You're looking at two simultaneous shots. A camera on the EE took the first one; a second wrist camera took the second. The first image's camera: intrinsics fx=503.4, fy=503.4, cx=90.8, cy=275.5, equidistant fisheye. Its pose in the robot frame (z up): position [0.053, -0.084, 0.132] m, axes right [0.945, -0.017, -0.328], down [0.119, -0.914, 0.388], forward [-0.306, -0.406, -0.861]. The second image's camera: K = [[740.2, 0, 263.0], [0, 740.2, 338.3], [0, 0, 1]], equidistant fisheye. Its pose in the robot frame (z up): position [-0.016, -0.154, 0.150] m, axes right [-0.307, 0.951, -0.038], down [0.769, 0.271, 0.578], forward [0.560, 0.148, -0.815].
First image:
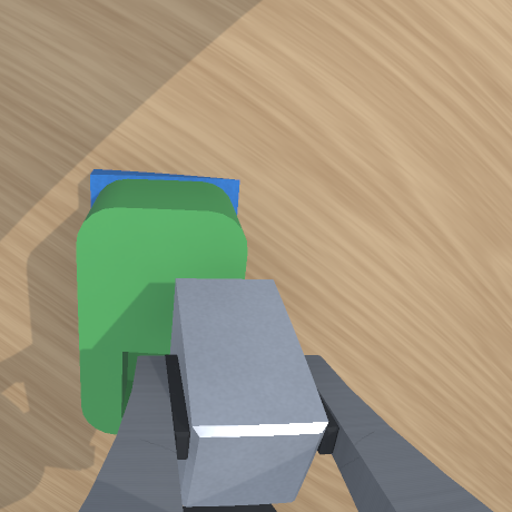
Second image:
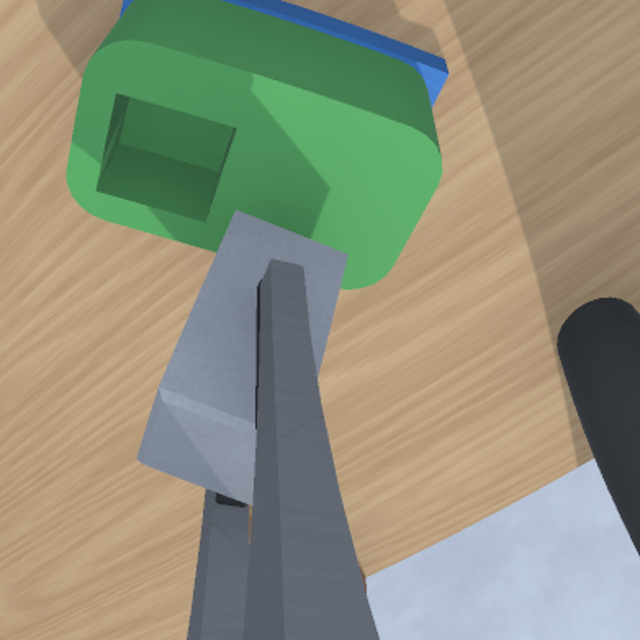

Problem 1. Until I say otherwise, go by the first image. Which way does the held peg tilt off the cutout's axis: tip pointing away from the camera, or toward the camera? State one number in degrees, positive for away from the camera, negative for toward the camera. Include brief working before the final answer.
If it were straight, the held peg would be seen about 29° from end-on
It's seen about 37° from end-on
Its rear end leans 37 - 29 = 8° away from the camera, so its tip points toward the camera
Answer: -8

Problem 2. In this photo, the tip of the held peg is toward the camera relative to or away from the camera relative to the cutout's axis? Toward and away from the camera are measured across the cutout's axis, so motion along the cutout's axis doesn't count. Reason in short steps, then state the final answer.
The first image: tip at [219, 316], cutout at [163, 389]
The second image: tip at [275, 268], cutout at [162, 160]
Let g be the gap along the axis, d the offset away from the first image's camera, and s the offset to the right in the first image
s ≈ 13.6 mm
In the first image it looks -16.0 mm out along the axis: 0.6 g + 0.8 d - 0.07 s = -16.0
In the second image it looks 25.7 mm across the axis (right is positive): -0.98 d + 0.19 s = 25.7
Solving: g = 6.4 mm, d = -23.6 mm
Answer: toward

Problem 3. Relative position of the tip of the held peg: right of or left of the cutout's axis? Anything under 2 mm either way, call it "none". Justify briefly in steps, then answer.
Tip at [219, 316], cutout at [163, 389]
Gap along the axis ≈ 6.3 mm
Pushed straight in, it lands at [217, 303]
Its miss has a component of 56.5 px right
Scale that way ≈ 4.16 px/mm
Offset = 56.5 / 4.16 = 13.6 mm
Answer: right

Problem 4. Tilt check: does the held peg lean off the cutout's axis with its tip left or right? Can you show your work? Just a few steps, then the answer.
Tip at [219, 316]
30 mm back along its center line: [240, 419]
If it were straight, that would be at [231, 402]
The difference has a component of 10.5 px right
At about 5.87 px/mm, that's 10.5 / 5.87 = 1.8 mm
Its rear end leans asin(1.8 / 30) = 3° that way, so its tip points left
Answer: left
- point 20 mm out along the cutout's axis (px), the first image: [160, 442]
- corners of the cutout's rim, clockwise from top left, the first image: [122, 351], [209, 356], [200, 422], [121, 418]
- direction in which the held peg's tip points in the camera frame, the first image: [0.08, -0.52, 0.85]
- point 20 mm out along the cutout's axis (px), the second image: [137, 228]
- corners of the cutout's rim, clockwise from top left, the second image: [116, 93], [236, 128], [205, 222], [95, 191]
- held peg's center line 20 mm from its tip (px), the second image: [248, 348]
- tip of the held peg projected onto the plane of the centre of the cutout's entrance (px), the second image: [278, 246]
